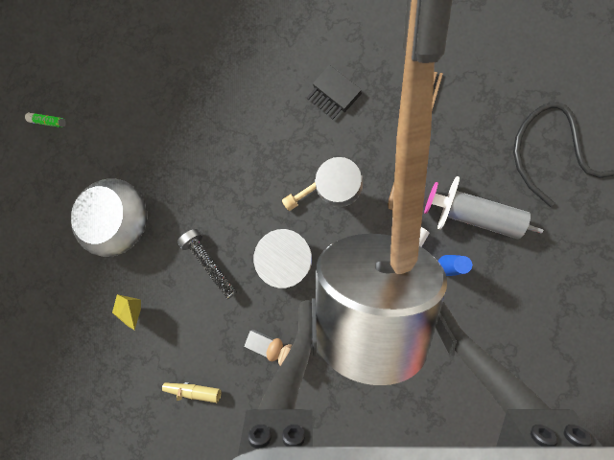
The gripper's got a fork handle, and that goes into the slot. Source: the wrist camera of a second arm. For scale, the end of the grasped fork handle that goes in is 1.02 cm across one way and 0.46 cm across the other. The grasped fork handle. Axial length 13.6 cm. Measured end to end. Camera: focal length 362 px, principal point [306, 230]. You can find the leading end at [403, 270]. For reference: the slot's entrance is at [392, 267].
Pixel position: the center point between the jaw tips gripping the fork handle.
[421, 58]
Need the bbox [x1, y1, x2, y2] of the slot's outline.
[374, 261, 410, 273]
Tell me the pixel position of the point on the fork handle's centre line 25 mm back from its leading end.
[408, 208]
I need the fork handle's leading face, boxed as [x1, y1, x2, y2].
[395, 266, 411, 274]
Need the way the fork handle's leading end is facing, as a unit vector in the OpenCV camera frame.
[0.08, 0.84, 0.54]
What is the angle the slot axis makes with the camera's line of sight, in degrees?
53
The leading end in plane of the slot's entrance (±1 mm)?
Yes
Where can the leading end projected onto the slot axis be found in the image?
[392, 266]
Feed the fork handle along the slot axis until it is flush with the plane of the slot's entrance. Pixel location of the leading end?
[403, 271]
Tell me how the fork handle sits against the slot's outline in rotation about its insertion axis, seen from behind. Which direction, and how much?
Counterclockwise, 20 degrees
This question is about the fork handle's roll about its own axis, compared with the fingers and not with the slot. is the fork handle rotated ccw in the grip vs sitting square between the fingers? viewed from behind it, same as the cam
yes
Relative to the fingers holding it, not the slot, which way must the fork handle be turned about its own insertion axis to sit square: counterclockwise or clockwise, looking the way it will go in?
Clockwise
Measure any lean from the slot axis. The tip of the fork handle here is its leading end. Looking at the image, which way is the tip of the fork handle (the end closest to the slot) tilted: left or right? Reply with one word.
right
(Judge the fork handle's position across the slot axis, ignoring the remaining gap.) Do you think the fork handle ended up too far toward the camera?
Yes
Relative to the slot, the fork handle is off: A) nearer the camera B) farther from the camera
A
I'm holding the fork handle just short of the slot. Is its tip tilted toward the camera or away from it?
Away from the camera.
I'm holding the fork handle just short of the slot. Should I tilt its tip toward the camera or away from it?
Toward the camera.
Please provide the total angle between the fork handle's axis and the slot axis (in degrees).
5
